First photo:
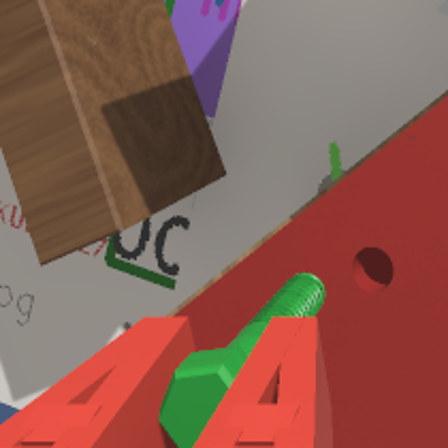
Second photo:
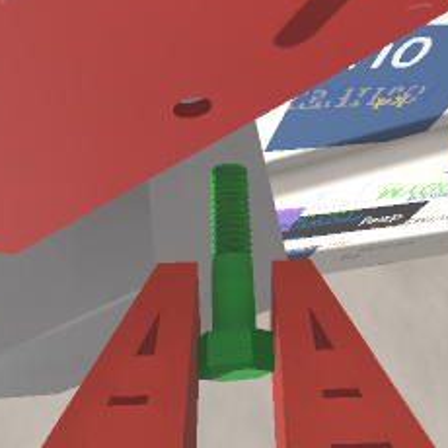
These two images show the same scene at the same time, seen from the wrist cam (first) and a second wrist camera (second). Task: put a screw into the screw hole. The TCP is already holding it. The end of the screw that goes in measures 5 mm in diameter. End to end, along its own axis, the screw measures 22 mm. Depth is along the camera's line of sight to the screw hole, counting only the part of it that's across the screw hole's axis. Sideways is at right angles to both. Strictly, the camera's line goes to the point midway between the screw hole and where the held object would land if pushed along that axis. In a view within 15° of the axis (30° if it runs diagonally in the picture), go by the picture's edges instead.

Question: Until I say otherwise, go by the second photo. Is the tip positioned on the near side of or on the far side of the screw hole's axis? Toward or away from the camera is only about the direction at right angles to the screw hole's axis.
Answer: Far side

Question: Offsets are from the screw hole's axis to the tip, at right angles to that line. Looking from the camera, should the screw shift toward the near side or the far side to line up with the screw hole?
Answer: Near side

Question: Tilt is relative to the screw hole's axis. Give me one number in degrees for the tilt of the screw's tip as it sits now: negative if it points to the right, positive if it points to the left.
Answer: -8°

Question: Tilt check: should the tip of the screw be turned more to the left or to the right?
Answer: left

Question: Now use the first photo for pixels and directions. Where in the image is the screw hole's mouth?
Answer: (372, 269)

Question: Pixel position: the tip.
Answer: (305, 293)

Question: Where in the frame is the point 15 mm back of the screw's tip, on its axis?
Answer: (239, 369)

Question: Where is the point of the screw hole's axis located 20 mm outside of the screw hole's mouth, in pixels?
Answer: (277, 357)

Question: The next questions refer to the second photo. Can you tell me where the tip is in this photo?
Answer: (228, 170)

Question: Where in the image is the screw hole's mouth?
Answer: (192, 107)

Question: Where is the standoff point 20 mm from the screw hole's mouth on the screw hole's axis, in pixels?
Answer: (215, 259)

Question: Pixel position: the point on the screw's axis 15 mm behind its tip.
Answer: (233, 299)

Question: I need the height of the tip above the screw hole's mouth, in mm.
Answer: 9.4

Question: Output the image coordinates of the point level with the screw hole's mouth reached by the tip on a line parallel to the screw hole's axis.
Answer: (217, 108)

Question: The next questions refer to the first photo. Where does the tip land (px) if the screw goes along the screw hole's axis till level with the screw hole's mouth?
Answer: (347, 257)

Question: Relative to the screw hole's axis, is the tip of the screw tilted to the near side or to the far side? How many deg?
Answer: 5° to the far side

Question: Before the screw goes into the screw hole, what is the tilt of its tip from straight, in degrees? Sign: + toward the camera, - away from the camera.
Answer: -5°

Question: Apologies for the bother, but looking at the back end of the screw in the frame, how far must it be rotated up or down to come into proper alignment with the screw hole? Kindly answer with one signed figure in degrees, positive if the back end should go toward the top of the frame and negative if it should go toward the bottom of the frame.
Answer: +6°

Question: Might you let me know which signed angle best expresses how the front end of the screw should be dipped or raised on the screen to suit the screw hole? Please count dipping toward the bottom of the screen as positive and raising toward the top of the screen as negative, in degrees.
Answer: +6°
